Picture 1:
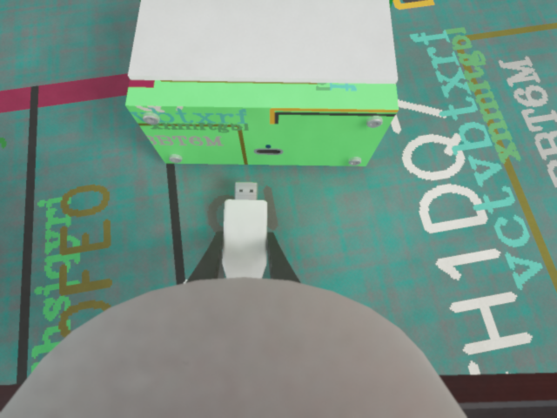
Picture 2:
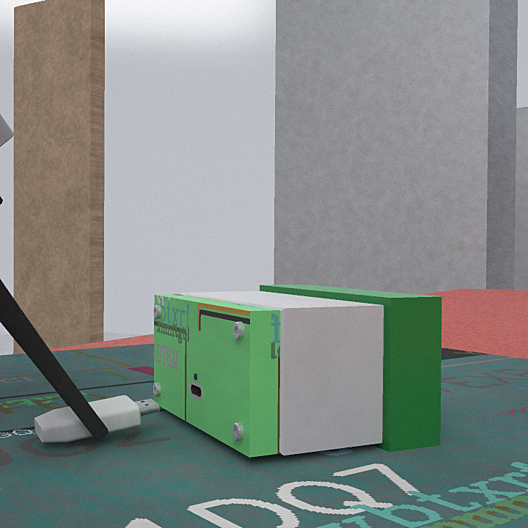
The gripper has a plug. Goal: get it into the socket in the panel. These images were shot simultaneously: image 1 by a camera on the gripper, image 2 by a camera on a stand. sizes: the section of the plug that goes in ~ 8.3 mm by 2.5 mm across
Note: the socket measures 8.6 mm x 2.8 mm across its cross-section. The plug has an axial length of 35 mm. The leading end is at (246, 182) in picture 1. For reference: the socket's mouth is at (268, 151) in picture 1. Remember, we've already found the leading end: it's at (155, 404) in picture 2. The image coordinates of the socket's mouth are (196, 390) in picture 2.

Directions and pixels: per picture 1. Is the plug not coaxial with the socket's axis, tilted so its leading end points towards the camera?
yes
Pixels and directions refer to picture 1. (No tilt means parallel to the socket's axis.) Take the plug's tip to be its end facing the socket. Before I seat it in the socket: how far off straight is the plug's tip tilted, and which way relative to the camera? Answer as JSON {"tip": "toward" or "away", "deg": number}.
{"tip": "toward", "deg": 7}
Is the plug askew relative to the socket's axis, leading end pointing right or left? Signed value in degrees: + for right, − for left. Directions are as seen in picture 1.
-1
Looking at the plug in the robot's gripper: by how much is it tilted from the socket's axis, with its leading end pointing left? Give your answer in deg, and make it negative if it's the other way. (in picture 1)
1
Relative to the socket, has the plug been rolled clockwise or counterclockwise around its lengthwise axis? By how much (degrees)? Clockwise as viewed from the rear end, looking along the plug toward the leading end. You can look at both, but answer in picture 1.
5° clockwise
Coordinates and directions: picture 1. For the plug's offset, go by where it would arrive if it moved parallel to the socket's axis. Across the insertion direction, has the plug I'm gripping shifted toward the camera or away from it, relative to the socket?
It has shifted away from the camera.
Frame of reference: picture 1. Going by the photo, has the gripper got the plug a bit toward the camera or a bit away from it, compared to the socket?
A bit away from the camera, 5.4 mm.
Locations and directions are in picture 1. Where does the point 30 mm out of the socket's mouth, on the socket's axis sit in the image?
(266, 233)
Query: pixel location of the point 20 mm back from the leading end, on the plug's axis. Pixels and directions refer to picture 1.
(245, 238)
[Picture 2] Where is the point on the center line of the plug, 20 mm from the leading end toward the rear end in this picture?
(90, 419)
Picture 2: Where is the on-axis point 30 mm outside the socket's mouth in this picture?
(96, 398)
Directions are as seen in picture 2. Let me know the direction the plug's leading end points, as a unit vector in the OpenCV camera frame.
[0.89, -0.12, 0.45]
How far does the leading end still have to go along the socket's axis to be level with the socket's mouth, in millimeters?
10.0 mm
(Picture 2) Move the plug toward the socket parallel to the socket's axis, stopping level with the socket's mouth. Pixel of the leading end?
(186, 402)
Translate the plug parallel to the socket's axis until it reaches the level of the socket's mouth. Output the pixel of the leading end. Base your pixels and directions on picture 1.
(247, 157)
